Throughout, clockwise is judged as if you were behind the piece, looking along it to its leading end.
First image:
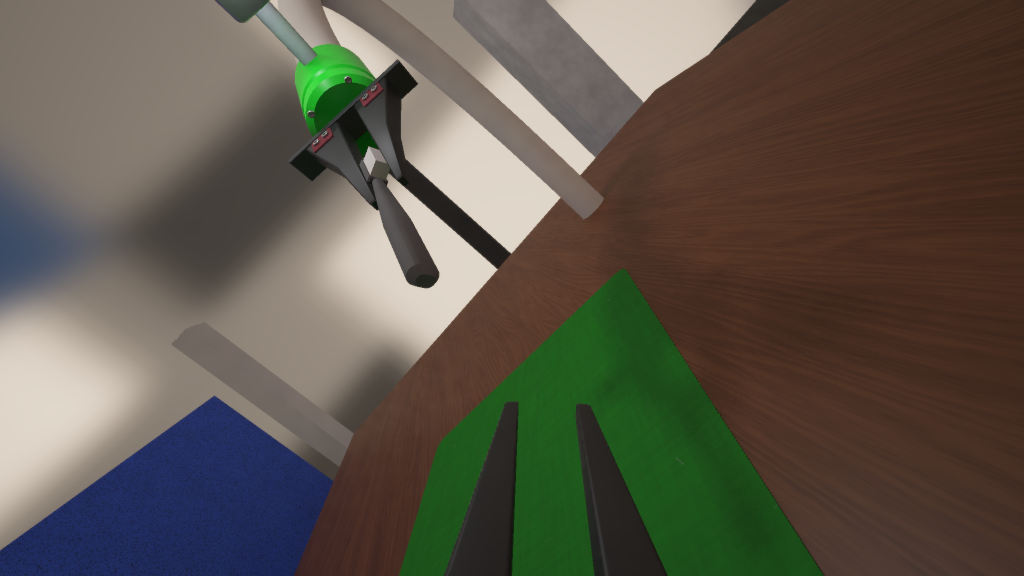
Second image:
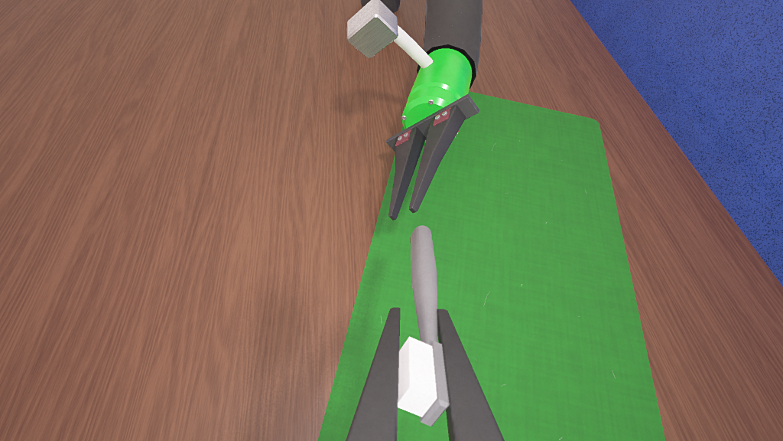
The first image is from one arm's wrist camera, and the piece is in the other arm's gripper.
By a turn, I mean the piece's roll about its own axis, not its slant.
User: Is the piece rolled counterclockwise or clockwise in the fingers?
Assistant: Clockwise

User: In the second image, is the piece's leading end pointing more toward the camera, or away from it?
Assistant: Away
